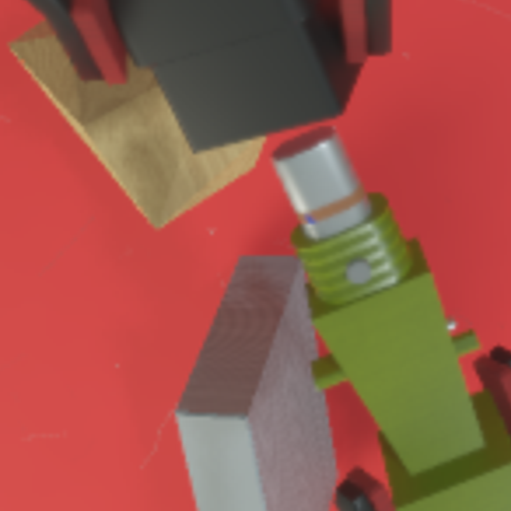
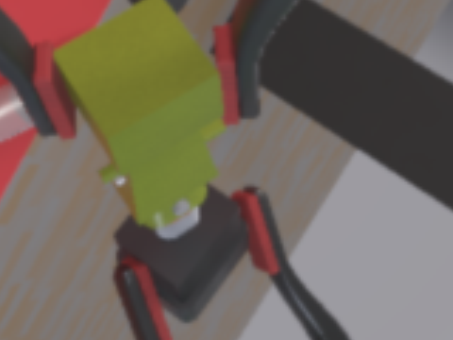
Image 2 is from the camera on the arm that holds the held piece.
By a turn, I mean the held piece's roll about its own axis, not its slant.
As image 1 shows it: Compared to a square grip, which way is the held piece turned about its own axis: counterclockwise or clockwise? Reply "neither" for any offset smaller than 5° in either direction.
clockwise

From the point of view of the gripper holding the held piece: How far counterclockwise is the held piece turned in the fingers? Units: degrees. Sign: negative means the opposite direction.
+29

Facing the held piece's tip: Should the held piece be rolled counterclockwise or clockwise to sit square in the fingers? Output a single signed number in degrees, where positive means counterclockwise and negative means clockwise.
+29

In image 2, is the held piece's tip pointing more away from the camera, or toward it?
away

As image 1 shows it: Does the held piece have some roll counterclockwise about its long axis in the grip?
no
